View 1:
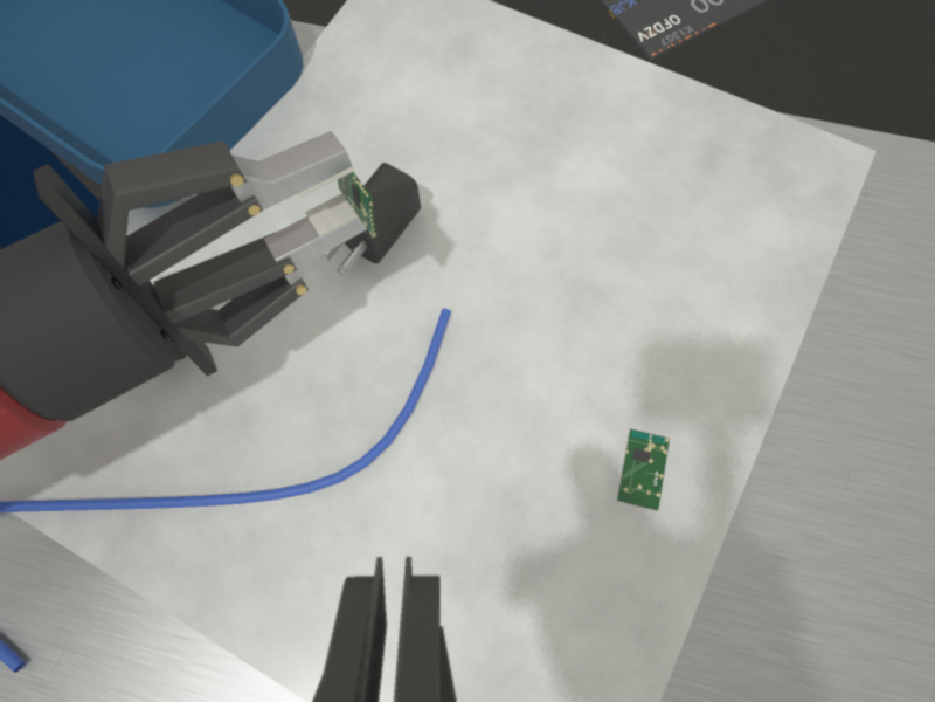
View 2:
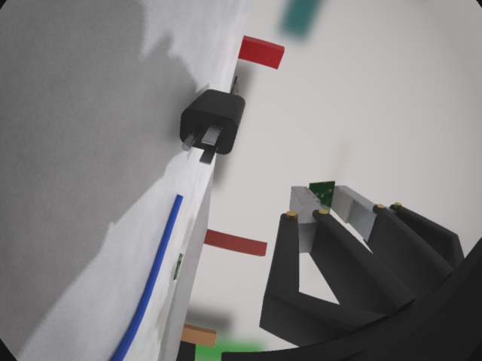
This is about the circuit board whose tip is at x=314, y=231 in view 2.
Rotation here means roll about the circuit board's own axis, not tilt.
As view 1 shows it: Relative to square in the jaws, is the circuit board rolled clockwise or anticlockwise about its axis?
clockwise
